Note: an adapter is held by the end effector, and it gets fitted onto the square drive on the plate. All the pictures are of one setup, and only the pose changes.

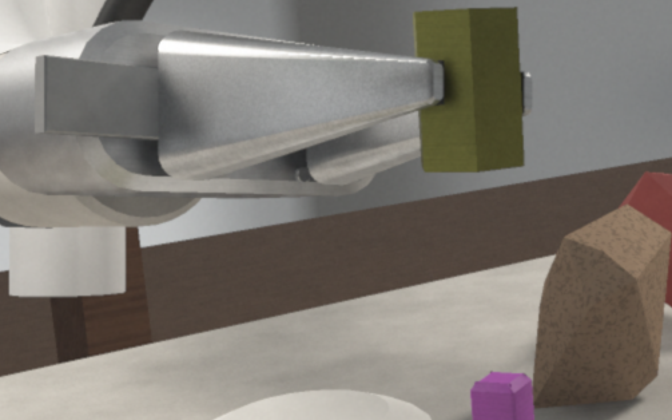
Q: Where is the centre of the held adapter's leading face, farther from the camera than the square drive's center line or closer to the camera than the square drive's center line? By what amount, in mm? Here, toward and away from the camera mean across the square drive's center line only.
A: 6.3 mm closer
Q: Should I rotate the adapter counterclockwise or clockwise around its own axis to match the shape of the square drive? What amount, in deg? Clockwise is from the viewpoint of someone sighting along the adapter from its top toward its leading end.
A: 1° clockwise
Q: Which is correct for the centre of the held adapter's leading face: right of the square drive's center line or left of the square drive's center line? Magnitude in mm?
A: 3.2 mm left
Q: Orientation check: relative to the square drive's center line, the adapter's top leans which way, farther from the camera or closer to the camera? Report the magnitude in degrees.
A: 1° farther
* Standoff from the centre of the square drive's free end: 56.5 mm

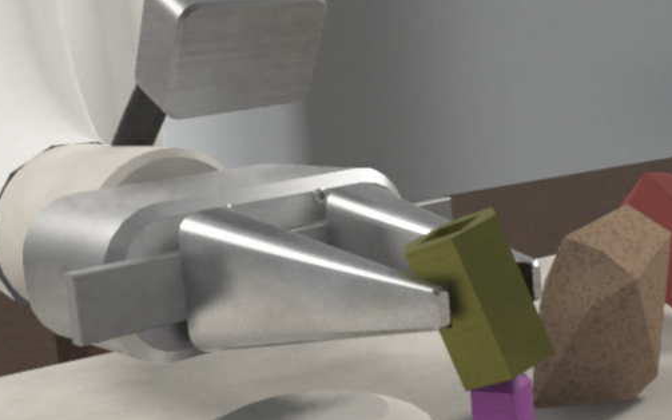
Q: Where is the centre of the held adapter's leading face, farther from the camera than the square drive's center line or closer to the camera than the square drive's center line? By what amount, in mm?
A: 3.5 mm closer
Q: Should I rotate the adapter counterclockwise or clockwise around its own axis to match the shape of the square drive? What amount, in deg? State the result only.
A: 1° counterclockwise
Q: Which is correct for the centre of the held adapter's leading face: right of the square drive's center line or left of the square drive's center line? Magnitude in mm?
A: 2.2 mm right
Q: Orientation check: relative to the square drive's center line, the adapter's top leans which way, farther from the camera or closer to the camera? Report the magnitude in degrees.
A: 0°
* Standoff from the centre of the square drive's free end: 4.2 mm

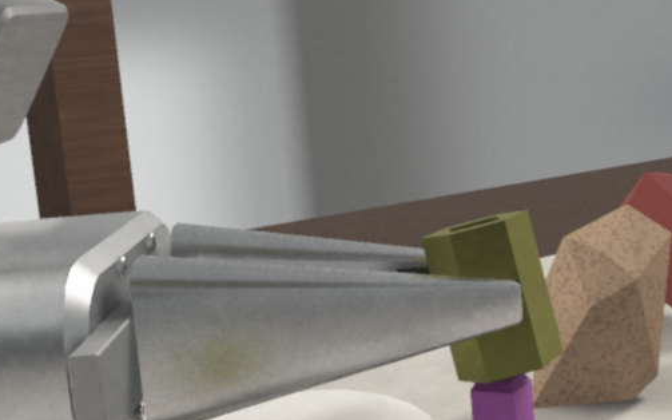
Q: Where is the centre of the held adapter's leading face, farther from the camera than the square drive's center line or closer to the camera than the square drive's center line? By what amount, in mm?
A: 1.6 mm closer
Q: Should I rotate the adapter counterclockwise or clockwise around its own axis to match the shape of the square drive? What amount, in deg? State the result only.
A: 30° clockwise
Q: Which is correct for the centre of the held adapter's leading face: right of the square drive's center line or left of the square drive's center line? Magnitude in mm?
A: 3.1 mm right
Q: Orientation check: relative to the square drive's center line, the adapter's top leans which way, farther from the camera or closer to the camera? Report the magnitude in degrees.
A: 5° farther
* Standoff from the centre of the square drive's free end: 3.0 mm

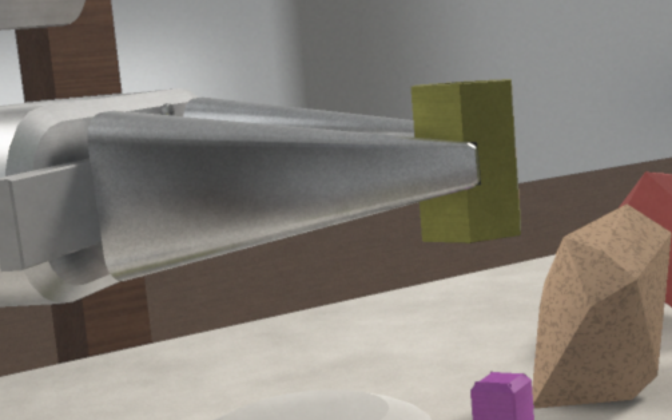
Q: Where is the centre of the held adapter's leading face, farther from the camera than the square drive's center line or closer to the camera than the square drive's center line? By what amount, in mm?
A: 2.5 mm closer
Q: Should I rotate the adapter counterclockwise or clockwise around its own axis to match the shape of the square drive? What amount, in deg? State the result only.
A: 7° counterclockwise
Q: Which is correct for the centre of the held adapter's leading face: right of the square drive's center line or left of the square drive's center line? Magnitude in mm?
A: 4.4 mm left
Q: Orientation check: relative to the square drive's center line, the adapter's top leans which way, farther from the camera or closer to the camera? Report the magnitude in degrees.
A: 1° farther
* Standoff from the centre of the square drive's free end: 38.8 mm
